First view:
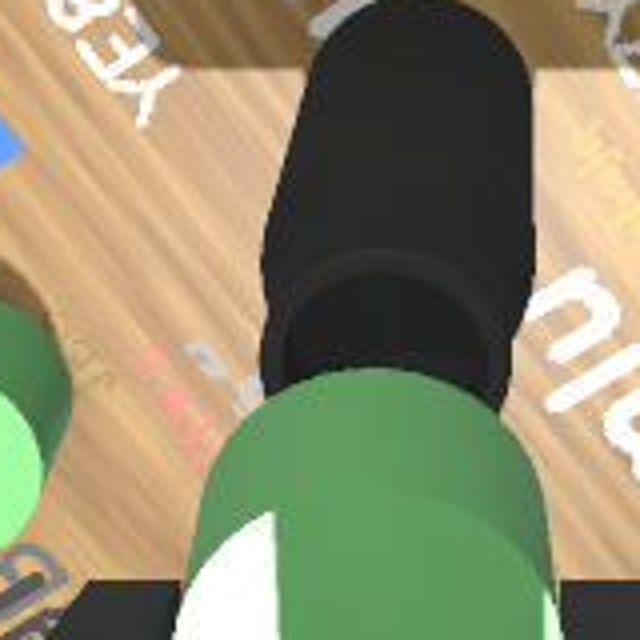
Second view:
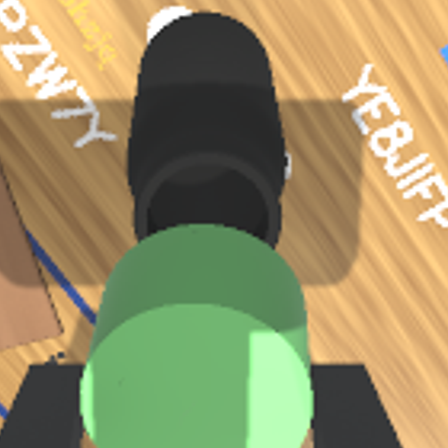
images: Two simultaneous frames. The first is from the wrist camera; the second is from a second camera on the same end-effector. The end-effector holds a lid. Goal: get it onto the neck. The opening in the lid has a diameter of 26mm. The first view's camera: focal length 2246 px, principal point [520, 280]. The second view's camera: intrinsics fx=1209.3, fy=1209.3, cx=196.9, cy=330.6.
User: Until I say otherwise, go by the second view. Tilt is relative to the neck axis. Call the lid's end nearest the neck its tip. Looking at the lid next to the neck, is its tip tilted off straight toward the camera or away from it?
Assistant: Its tip is tilted off toward the camera.

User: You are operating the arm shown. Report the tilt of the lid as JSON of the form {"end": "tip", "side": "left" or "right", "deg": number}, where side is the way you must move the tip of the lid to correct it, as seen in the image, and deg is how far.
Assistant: {"end": "tip", "side": "left", "deg": 2.6}

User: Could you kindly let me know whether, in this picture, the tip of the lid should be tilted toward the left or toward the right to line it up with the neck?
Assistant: The tip should be tilted toward the left.

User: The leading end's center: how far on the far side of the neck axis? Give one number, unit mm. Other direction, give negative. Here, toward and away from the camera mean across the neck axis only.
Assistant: 0.5
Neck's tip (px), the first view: [384, 367]
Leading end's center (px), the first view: [373, 526]
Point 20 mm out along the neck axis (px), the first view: [372, 461]
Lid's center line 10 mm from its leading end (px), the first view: [371, 583]
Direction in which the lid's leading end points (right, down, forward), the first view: [-0.04, -0.36, 0.93]
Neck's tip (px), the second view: [207, 221]
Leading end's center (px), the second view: [203, 316]
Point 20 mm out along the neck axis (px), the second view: [208, 273]
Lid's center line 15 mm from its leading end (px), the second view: [198, 372]
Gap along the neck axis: 33.0 mm
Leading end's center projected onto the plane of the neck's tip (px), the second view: [202, 225]
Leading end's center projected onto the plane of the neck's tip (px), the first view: [393, 362]
